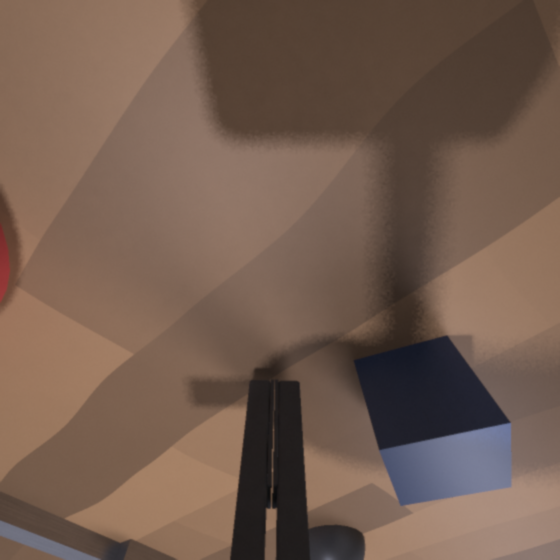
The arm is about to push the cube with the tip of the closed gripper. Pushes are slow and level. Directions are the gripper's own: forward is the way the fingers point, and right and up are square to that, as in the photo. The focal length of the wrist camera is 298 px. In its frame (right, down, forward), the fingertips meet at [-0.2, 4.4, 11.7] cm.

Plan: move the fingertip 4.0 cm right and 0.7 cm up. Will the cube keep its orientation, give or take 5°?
No
